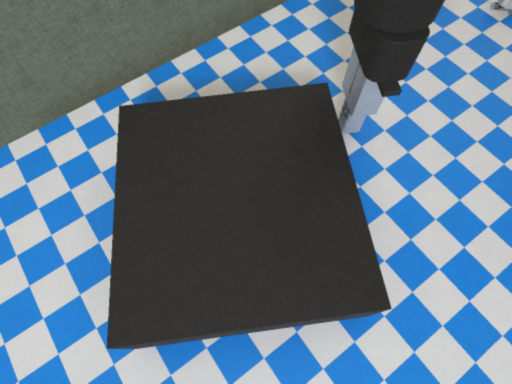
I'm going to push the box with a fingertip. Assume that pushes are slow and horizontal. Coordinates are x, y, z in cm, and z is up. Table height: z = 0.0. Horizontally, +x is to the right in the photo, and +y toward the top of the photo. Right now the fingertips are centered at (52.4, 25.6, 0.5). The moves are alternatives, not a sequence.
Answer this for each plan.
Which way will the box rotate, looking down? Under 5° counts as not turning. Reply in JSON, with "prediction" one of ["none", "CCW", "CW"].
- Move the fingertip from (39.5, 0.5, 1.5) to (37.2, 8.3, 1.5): {"prediction": "CW"}
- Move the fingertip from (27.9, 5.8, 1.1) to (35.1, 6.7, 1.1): {"prediction": "CCW"}
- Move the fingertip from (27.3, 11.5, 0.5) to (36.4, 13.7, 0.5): {"prediction": "none"}
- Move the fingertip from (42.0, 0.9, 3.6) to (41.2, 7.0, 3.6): {"prediction": "none"}
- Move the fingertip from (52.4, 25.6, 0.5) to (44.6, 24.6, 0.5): {"prediction": "CCW"}
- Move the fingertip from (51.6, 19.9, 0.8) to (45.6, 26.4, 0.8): {"prediction": "CCW"}
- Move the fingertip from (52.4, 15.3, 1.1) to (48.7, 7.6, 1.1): {"prediction": "CW"}
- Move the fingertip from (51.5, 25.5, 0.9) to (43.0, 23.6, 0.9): {"prediction": "CCW"}
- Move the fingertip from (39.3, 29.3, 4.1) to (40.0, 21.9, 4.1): {"prediction": "none"}
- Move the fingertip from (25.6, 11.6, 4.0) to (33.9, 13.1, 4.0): {"prediction": "none"}
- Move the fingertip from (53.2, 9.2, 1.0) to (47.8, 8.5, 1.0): {"prediction": "CW"}
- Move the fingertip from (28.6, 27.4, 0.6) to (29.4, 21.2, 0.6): {"prediction": "CCW"}
